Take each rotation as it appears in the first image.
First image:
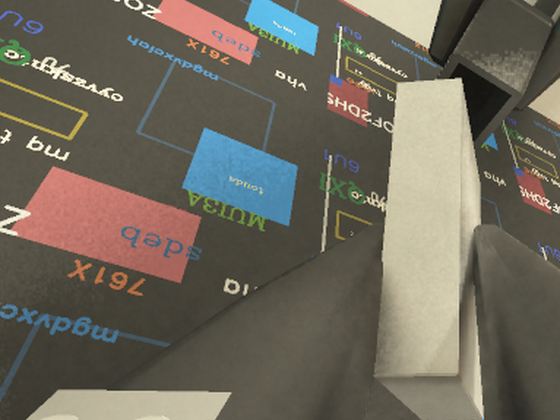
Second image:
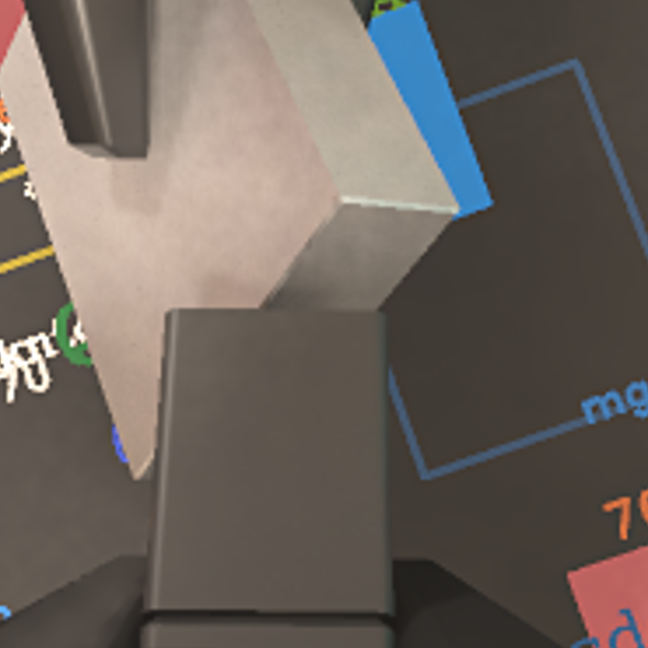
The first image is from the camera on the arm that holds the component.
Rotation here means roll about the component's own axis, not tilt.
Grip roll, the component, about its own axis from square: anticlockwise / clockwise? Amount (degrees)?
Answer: 8° anticlockwise
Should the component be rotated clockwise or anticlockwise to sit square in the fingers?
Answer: Clockwise
